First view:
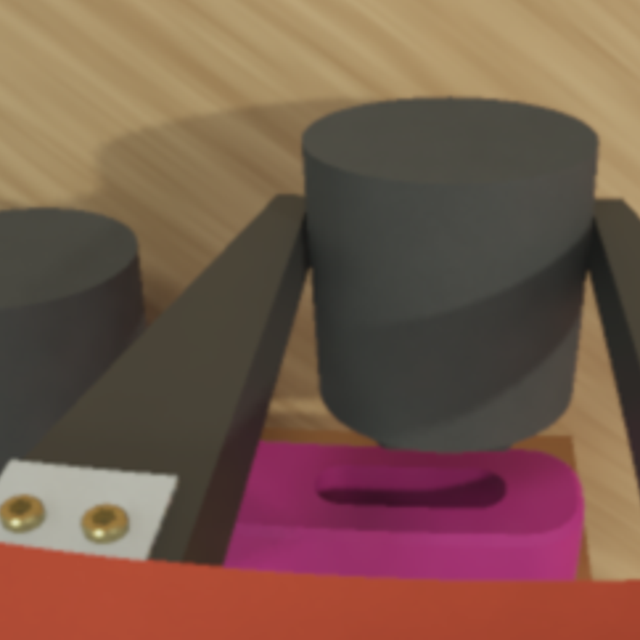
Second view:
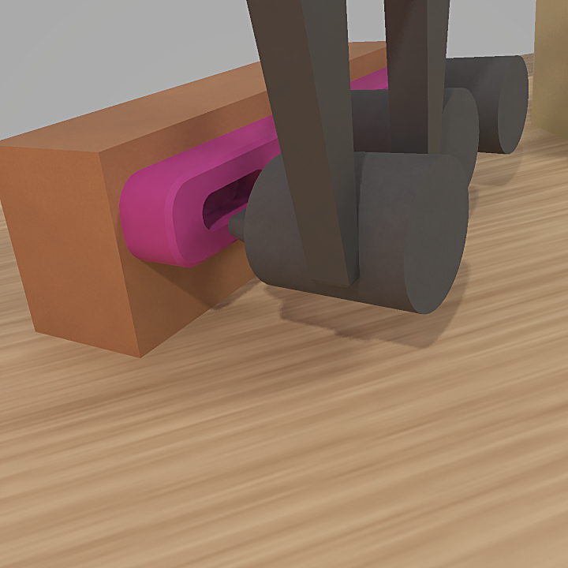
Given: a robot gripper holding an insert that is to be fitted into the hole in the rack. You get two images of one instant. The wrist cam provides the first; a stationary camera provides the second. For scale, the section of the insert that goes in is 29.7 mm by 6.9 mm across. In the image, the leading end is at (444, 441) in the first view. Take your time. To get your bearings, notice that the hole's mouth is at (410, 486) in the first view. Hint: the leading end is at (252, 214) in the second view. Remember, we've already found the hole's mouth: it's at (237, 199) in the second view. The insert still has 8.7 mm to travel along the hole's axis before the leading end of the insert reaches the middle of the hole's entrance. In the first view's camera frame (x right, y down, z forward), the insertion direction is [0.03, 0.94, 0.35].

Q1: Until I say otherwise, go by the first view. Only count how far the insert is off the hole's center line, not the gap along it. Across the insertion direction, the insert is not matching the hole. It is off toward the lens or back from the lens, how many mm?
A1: Back from the lens, 2 mm.
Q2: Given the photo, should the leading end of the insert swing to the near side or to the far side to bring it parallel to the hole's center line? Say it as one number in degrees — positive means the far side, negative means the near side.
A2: 0
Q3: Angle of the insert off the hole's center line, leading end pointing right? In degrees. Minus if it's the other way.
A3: 0
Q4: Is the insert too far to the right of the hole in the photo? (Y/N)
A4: Y
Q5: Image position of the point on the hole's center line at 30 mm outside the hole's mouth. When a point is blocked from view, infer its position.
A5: (411, 341)
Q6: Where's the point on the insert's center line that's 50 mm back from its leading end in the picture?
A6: (450, 168)
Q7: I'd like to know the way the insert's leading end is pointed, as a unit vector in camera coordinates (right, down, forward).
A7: [0.03, 0.94, 0.35]
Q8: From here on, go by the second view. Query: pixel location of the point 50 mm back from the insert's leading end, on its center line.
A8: (419, 232)
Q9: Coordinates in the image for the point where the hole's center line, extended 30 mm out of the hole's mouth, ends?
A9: (327, 207)
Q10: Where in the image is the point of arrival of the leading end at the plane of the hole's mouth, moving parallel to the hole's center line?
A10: (227, 211)
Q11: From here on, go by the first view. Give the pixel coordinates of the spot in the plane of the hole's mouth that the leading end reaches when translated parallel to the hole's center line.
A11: (443, 480)
